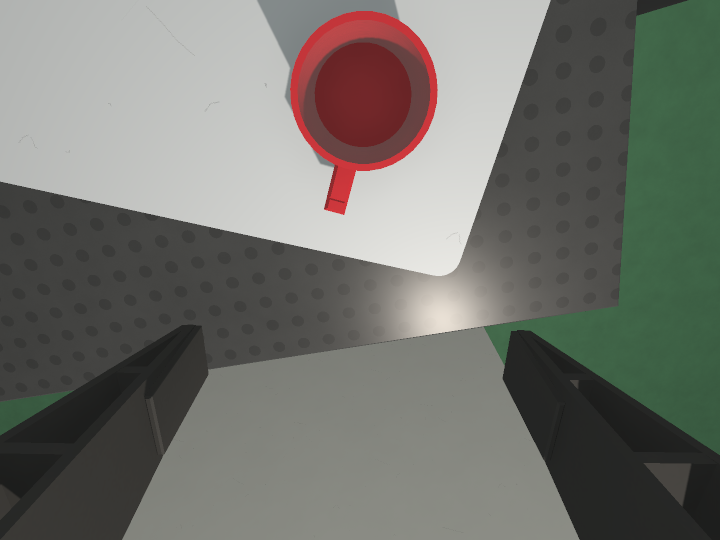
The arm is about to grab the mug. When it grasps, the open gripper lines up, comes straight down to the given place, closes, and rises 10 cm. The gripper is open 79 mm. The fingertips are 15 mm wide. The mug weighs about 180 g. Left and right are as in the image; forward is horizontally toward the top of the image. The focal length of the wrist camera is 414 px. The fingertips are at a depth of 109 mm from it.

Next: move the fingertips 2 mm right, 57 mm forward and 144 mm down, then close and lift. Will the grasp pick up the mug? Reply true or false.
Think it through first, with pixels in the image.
Open fingertips: (287, 106) and (435, 109)
Their height above the table: 63 mm
Way in: clear.
The fingers overlap it by 21 mm from their tips.
Width at the pads: 69 mm
Once gripped, the pads press on it head-on.
Weight: about 180 g
Center of mass: (360, 107), 1 mm horizontally from the middle of where it's gripped
The pads can hold that.
Answer: true

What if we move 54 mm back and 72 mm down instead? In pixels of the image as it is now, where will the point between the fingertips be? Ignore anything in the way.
(358, 363)

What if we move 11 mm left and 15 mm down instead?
(318, 324)

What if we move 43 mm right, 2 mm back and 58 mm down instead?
(466, 273)

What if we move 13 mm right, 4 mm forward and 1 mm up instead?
(408, 341)
